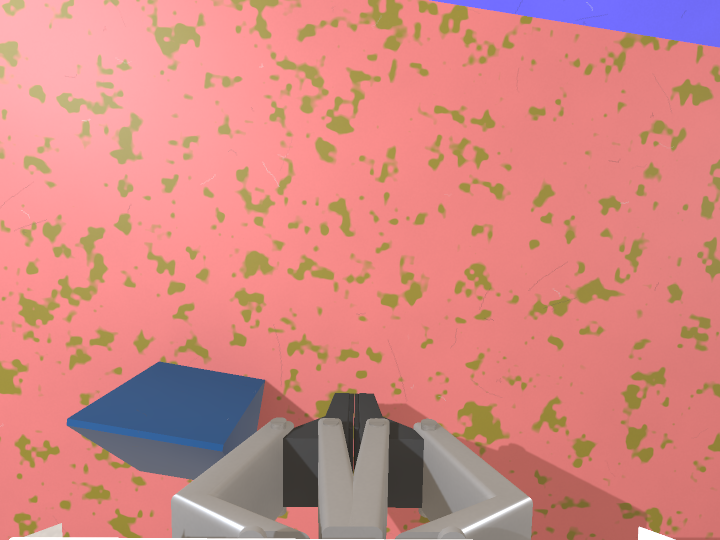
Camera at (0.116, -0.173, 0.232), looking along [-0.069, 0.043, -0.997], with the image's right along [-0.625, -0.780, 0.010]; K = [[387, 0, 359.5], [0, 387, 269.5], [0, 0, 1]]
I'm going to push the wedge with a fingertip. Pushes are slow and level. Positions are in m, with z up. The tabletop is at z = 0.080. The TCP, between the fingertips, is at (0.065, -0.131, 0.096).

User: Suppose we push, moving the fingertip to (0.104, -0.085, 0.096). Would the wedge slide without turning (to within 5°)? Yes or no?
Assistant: No

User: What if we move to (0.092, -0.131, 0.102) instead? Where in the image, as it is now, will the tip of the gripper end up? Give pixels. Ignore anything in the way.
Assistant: (305, 371)

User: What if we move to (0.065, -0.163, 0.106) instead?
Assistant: (428, 375)

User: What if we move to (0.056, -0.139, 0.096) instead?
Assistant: (385, 424)

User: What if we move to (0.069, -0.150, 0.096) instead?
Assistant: (388, 380)
